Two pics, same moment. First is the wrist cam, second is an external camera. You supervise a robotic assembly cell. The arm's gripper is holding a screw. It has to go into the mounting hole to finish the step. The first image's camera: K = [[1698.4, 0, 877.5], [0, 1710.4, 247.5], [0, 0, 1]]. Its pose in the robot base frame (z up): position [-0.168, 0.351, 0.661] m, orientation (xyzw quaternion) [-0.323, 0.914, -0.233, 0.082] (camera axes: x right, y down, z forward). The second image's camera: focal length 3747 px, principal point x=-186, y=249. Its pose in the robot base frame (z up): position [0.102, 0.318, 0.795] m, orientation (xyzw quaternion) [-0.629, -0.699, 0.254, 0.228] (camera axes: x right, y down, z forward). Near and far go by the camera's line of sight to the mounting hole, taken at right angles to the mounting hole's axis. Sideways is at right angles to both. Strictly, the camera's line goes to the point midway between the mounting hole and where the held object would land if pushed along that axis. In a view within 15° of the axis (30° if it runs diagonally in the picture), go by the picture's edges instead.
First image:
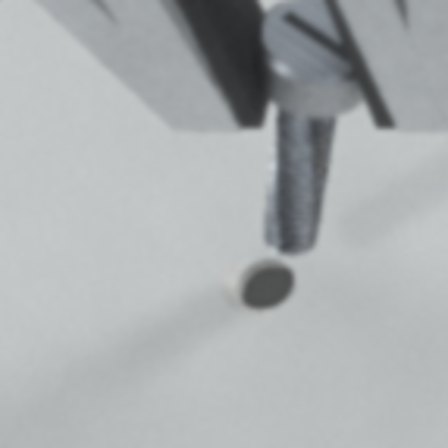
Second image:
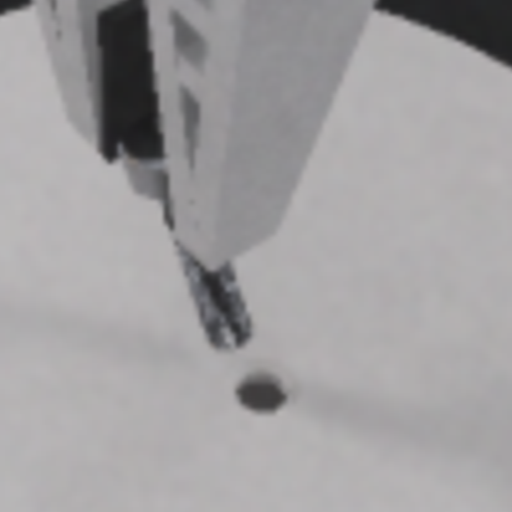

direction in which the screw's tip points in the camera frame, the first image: [-0.34, 0.58, 0.74]
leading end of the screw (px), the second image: x=231, y=336
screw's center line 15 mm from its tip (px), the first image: x=308, y=106

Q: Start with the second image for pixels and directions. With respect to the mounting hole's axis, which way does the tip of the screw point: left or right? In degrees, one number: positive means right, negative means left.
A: +20.1

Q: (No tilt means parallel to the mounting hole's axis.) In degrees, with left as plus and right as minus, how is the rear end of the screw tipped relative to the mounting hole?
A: +20.1°
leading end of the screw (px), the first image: x=290, y=236
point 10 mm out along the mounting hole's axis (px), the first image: x=217, y=213

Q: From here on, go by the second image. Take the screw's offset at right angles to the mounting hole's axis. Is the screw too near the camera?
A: No

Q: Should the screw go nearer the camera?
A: Yes
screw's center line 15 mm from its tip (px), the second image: x=185, y=200
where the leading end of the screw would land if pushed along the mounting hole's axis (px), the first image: x=307, y=263
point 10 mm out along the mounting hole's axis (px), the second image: x=274, y=311

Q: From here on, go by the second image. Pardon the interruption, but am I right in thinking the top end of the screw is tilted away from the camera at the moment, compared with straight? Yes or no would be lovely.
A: Yes

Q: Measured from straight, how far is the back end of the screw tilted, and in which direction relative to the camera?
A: 8.6°, away from the camera
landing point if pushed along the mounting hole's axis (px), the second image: x=227, y=367
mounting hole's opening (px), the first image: x=262, y=279
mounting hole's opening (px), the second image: x=263, y=385
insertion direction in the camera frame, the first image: [0.00, 0.48, 0.88]

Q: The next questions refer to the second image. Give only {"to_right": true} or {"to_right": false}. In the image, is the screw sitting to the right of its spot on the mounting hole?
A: {"to_right": false}

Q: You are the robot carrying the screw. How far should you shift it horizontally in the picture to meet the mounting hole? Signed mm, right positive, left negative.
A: +3 mm
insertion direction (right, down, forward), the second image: [0.00, 0.64, 0.77]
